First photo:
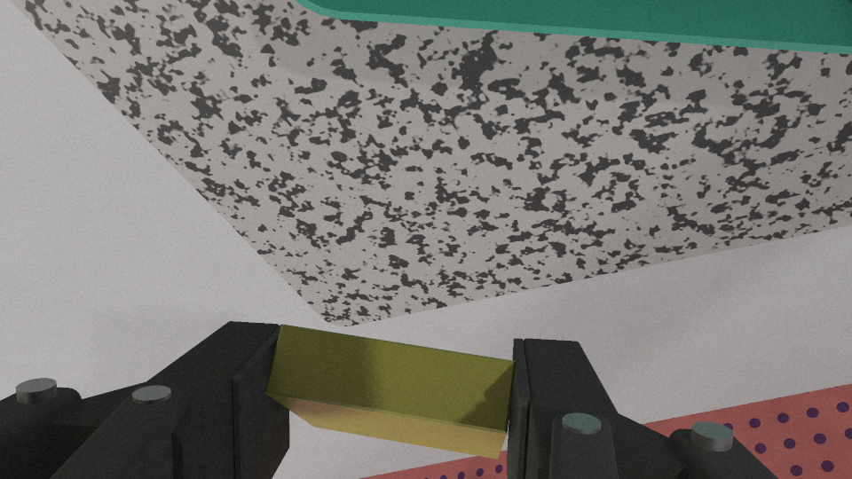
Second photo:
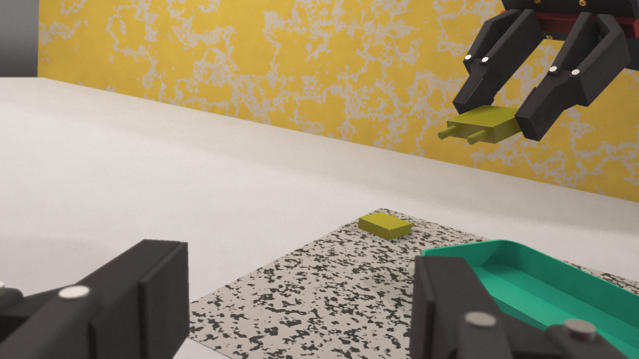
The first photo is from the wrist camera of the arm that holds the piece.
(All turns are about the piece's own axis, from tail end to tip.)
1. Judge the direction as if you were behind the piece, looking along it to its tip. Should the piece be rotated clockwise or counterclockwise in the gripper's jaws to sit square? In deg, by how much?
Counterclockwise, 5.7 degrees
